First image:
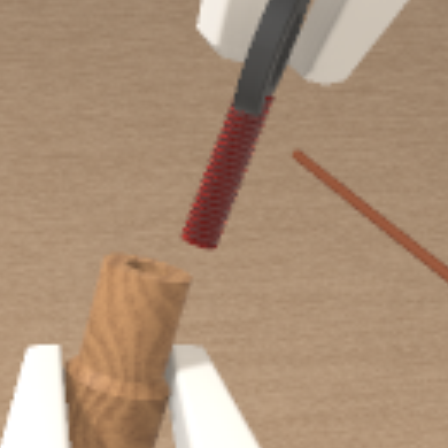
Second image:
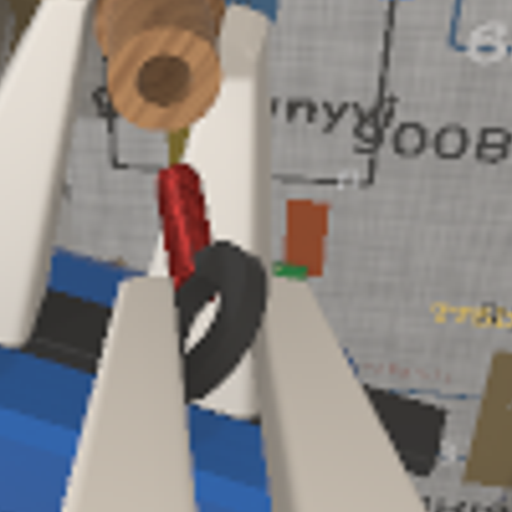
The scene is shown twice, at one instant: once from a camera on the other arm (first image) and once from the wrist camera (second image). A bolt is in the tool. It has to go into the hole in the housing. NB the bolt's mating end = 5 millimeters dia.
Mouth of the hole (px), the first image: (147,267)
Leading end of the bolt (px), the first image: (198,242)
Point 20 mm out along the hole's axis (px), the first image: (188,118)
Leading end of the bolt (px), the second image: (177,181)
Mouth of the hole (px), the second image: (164,80)
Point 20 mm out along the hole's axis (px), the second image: (172,170)
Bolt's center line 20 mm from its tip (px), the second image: (197,295)
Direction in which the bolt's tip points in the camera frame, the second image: [0.02, -0.64, 0.77]
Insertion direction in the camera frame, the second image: [0.08, -0.58, 0.81]
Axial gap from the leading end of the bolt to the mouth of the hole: 6.3 mm
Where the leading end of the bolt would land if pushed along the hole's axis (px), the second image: (175,153)
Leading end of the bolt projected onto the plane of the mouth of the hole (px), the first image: (184,290)
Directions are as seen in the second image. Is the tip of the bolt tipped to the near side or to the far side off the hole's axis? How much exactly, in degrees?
5 deg to the near side
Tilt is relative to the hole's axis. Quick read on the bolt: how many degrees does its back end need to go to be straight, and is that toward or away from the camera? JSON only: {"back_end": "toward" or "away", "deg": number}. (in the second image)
{"back_end": "toward", "deg": 5}
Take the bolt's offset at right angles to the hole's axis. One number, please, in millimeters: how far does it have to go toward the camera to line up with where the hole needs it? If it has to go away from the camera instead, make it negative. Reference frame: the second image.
+9.0 mm
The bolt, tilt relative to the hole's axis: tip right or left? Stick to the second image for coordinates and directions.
Left
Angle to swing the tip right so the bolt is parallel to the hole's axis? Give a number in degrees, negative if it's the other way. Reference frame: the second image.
3
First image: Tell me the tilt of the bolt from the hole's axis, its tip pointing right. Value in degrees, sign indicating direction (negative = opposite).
-5
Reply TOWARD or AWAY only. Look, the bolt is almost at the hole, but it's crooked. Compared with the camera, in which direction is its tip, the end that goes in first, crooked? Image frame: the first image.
AWAY
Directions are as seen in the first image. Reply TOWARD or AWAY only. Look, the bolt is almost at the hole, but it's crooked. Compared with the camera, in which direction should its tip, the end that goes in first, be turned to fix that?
TOWARD
